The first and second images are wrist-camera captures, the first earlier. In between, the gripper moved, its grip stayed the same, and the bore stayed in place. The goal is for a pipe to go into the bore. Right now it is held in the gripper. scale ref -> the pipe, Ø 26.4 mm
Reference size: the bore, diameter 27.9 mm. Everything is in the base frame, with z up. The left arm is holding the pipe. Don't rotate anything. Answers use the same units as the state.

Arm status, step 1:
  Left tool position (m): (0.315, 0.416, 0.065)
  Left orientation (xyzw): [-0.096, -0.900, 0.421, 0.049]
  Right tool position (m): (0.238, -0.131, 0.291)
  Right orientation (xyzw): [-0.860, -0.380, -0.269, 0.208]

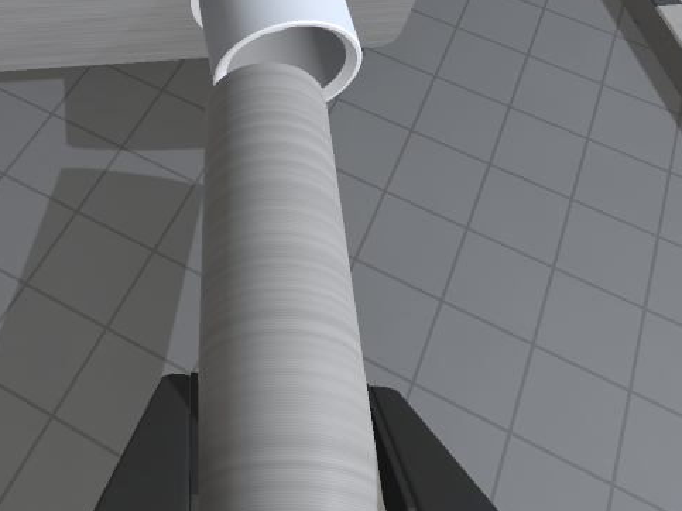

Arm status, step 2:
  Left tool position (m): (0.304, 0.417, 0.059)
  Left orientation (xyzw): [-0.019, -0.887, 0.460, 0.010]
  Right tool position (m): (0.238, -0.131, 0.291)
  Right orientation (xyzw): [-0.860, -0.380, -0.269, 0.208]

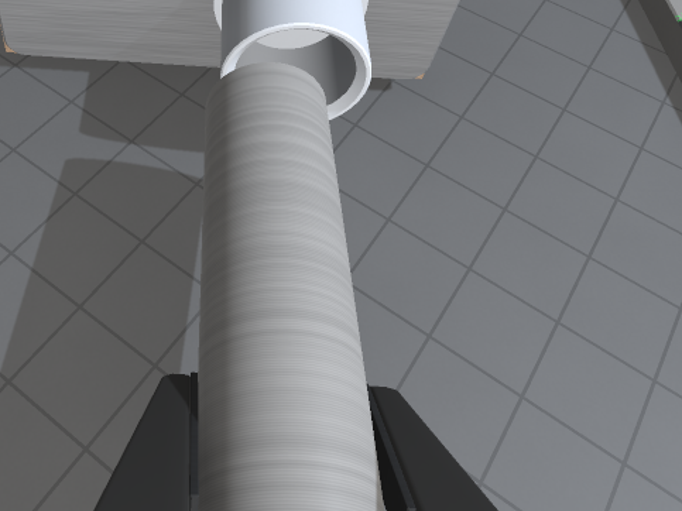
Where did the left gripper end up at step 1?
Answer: (0.315, 0.416, 0.065)
